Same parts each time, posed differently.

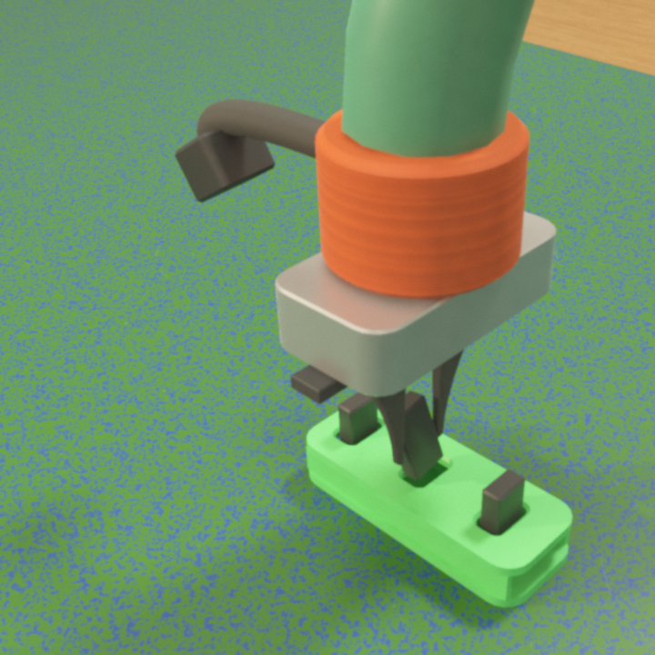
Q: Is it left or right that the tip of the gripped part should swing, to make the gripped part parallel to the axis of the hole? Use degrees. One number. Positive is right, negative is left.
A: -15

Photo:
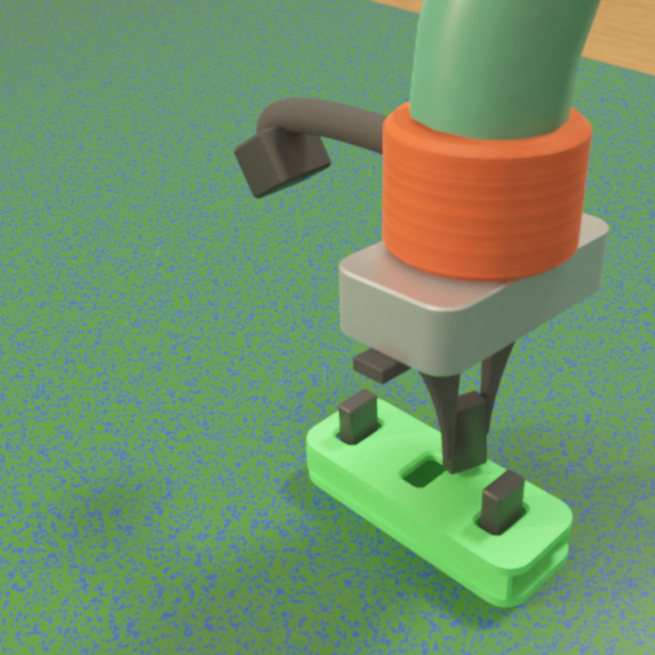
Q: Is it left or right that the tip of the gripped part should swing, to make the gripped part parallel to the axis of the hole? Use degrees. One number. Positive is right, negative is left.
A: -4

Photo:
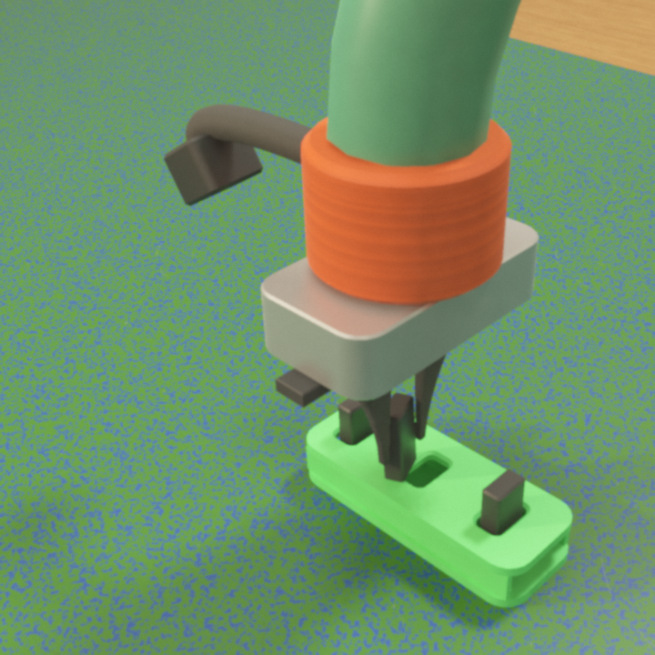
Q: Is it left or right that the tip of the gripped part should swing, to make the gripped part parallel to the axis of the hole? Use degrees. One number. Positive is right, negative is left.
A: -3

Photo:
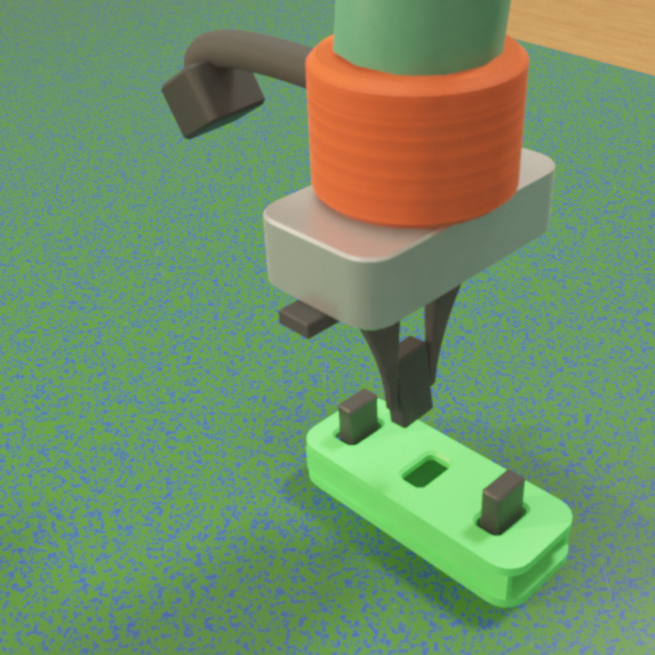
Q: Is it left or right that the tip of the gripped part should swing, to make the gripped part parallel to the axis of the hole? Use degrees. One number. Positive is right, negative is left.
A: -6

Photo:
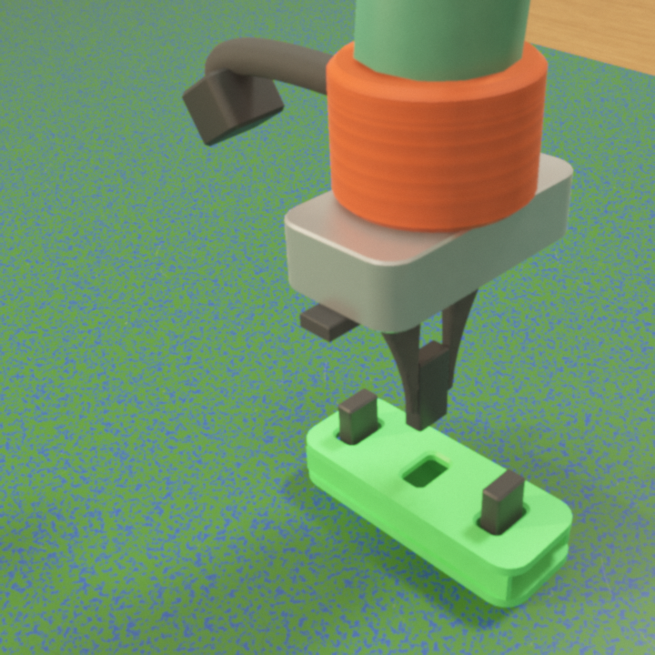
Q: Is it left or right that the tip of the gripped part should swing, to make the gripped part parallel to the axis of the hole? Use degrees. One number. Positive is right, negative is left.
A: 0
